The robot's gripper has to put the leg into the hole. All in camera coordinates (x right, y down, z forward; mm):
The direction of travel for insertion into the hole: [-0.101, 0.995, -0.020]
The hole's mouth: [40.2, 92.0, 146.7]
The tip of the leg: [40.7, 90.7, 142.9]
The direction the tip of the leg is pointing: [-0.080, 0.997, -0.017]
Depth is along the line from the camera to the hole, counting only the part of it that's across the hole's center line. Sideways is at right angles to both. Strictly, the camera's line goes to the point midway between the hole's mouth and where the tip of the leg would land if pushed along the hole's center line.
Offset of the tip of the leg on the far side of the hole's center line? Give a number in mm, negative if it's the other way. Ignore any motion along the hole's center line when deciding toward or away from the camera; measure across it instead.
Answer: -4
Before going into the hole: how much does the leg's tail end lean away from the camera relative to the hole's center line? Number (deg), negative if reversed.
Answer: -1
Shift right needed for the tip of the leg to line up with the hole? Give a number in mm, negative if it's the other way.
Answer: -2
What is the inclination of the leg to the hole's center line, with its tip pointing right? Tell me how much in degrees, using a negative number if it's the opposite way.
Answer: +1
